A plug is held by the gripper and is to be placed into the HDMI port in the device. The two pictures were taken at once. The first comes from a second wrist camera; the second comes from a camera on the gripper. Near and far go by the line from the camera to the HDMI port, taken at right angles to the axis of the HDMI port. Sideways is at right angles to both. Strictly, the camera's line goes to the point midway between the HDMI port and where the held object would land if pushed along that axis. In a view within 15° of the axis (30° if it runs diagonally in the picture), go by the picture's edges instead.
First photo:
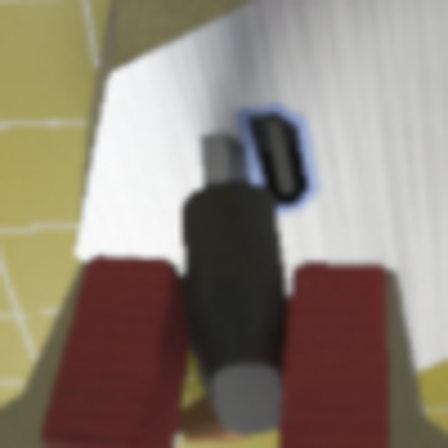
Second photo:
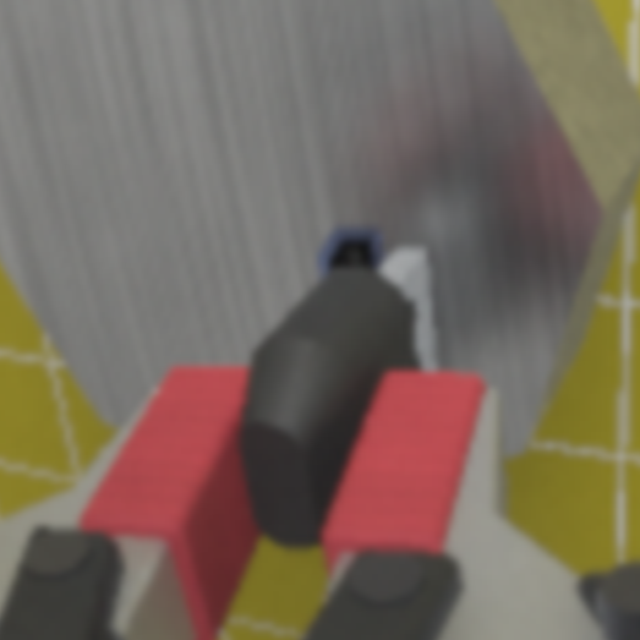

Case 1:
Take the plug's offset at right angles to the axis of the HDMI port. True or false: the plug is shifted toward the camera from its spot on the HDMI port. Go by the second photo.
True
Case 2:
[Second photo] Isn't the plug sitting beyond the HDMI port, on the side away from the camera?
No
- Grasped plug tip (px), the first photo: (227, 179)
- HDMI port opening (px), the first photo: (281, 161)
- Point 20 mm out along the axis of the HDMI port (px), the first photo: (303, 313)
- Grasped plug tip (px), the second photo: (410, 316)
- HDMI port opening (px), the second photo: (360, 308)
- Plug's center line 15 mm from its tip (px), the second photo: (344, 401)
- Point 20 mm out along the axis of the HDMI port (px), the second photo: (264, 419)
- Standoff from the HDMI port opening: 1 mm
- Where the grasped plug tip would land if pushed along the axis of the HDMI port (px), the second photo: (416, 309)
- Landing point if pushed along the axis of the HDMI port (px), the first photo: (227, 170)
